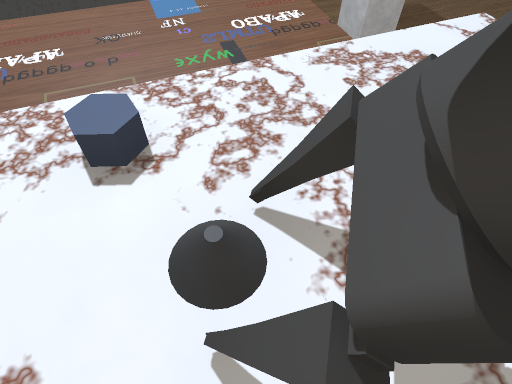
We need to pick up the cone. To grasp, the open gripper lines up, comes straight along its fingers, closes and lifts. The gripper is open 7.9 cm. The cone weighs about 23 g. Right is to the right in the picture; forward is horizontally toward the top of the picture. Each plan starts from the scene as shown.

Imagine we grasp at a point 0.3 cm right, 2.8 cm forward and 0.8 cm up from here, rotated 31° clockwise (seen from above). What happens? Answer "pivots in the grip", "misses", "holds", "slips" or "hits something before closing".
hits something before closing

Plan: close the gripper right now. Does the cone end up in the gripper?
No.
